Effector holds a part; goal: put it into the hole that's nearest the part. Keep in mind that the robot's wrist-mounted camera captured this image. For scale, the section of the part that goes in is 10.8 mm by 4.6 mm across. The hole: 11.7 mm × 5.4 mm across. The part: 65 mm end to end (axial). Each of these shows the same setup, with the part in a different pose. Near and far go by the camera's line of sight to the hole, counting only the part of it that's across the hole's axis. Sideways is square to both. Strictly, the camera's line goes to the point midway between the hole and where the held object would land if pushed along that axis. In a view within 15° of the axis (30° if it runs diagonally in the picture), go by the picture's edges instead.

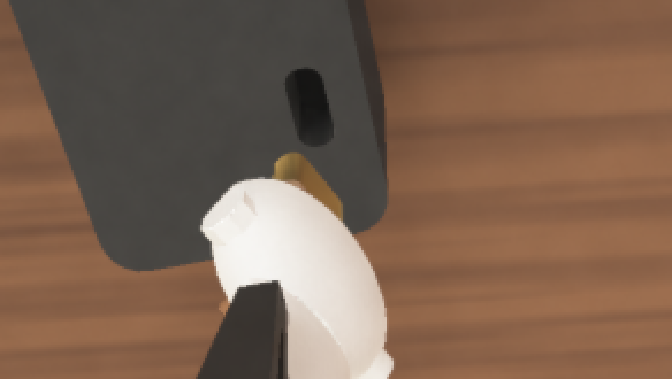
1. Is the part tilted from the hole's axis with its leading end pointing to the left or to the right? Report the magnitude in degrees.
0.2° right
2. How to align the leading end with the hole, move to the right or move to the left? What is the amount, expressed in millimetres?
0.6 mm left
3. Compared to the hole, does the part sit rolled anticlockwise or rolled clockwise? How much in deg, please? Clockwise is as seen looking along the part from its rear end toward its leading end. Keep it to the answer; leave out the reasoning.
24.9° anticlockwise
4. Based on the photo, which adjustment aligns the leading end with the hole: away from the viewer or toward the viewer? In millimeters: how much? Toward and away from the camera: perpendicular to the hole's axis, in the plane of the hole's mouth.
1.9 mm toward
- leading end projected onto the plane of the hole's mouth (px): (312, 121)
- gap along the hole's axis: 20.3 mm

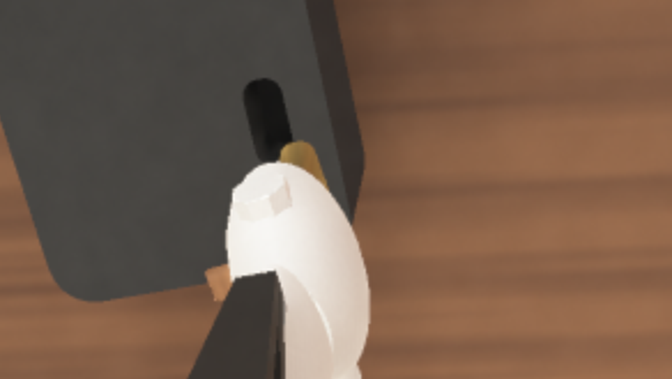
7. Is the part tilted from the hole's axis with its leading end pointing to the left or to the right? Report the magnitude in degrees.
7.3° left
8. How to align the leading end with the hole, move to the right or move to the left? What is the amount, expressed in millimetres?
7.4 mm left
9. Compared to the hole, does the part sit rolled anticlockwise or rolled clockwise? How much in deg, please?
5.1° anticlockwise
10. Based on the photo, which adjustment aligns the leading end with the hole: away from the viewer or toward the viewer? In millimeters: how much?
1.8 mm toward
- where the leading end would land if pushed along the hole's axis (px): (314, 158)
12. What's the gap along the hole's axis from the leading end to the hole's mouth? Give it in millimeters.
Hard to tell when looking along the axis: about 0 to 16 mm. A side view would settle it.

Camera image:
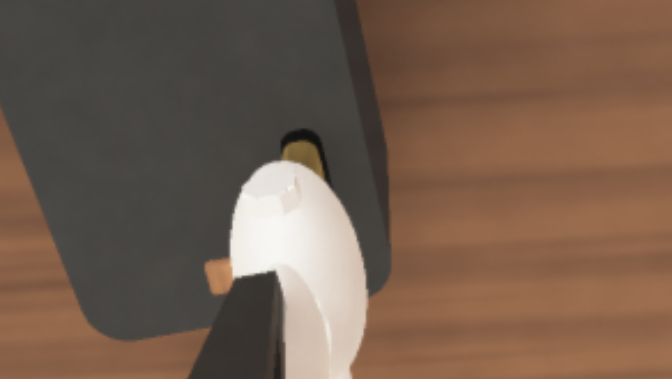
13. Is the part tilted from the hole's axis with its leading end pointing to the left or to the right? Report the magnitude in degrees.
0.0°
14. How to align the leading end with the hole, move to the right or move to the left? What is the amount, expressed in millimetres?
0.0 mm
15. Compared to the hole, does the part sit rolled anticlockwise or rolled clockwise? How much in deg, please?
0.0°
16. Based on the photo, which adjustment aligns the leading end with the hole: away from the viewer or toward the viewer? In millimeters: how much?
0.0 mm
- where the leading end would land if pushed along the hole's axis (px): (307, 171)
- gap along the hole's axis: 2.2 mm

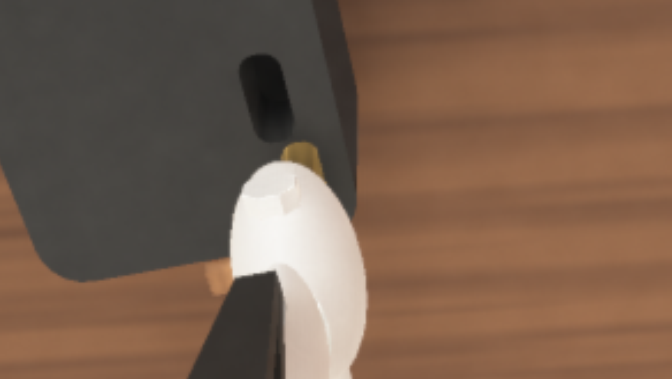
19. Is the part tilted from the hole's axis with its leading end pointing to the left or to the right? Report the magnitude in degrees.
0.0°
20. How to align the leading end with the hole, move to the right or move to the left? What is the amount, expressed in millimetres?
6.0 mm left
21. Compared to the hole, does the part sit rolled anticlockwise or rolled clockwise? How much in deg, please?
0.0°
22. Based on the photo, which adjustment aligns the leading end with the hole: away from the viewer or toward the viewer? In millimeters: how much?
9.6 mm toward
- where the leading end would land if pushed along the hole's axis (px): (307, 175)
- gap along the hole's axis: 1.2 mm

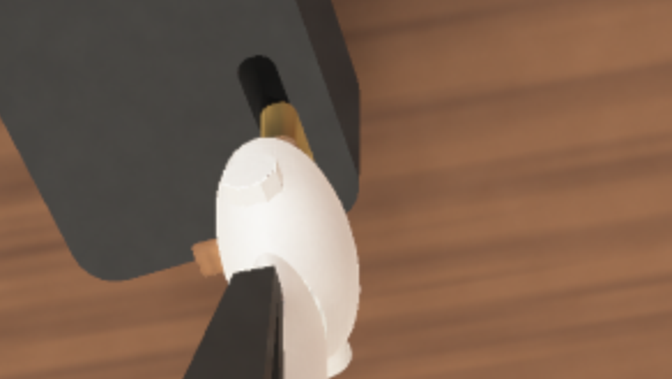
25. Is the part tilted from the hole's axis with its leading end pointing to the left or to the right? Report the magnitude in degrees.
3.4° left
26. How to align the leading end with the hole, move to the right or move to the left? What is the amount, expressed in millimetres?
3.5 mm left
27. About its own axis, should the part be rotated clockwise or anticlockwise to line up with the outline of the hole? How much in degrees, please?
1.8° anticlockwise
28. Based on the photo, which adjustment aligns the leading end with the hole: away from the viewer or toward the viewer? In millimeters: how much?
1.8 mm away
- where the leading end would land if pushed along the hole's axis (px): (293, 88)
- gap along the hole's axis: 16.2 mm
